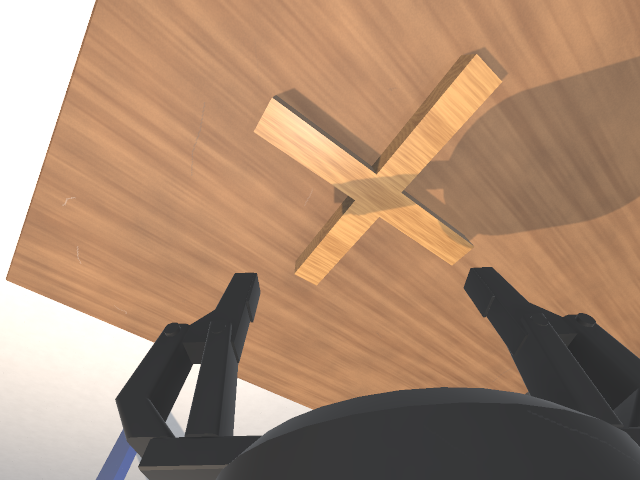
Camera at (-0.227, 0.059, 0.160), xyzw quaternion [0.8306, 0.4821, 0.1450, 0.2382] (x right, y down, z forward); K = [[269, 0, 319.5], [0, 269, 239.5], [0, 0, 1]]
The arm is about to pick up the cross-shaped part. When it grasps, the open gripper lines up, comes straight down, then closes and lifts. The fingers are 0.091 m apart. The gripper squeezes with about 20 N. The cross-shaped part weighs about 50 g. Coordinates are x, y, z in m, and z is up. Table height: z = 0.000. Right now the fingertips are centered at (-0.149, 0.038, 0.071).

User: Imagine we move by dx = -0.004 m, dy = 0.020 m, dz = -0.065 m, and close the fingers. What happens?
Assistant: It's held firmly, and lifts cleanly.

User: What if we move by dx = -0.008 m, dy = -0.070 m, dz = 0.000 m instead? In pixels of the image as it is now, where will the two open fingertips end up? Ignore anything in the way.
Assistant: (134, 326) and (319, 322)

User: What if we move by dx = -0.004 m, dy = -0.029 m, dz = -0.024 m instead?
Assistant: (218, 268) and (388, 264)
